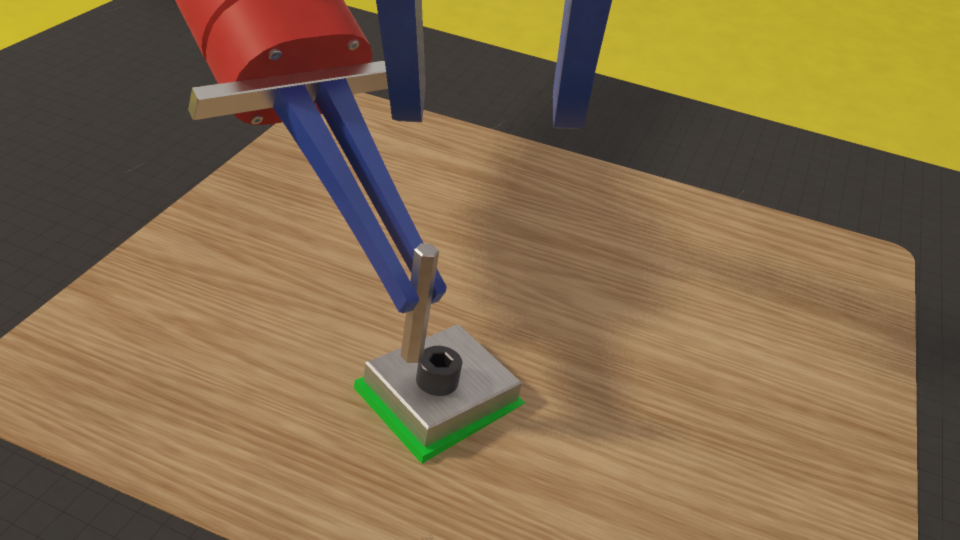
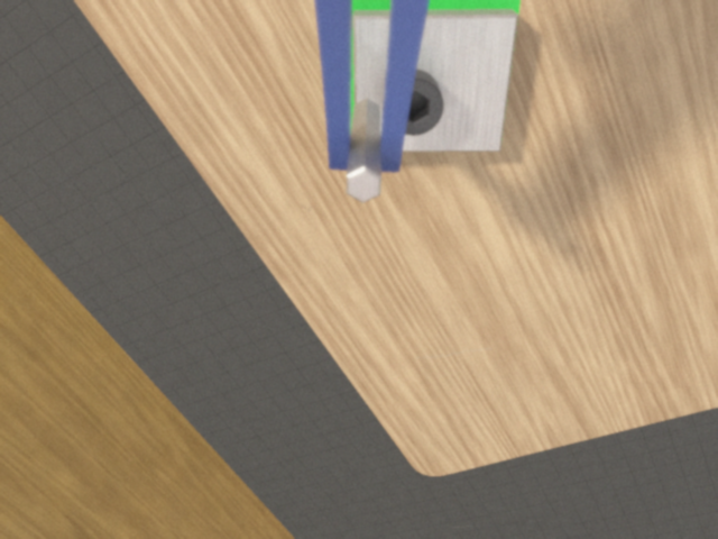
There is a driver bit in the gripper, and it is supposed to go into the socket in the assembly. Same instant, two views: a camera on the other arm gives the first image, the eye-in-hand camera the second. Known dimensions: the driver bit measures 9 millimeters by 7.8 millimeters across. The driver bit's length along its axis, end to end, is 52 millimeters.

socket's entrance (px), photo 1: (440, 359)
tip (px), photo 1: (411, 357)
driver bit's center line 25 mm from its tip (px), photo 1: (418, 308)
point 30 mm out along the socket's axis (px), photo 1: (450, 303)
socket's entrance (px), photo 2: (414, 108)
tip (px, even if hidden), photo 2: (366, 112)
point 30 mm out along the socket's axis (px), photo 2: (421, 142)
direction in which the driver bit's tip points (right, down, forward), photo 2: [0.02, -0.55, 0.84]
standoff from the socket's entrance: 0.0075 m
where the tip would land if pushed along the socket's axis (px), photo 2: (366, 104)
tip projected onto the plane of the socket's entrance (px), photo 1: (409, 370)
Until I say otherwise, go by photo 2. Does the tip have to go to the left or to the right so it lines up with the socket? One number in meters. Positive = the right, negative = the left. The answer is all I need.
0.0148
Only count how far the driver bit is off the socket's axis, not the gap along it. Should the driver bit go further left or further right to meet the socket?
right
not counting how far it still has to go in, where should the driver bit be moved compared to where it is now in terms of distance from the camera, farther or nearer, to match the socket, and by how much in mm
farther, 2.6 mm
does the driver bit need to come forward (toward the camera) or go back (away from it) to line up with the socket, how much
back, 2.6 mm
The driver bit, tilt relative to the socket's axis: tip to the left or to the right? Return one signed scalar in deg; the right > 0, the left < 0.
0
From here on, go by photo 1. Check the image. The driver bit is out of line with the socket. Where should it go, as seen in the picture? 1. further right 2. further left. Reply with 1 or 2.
1
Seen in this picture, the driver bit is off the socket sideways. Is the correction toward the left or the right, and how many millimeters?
Toward the right, 11.8 mm
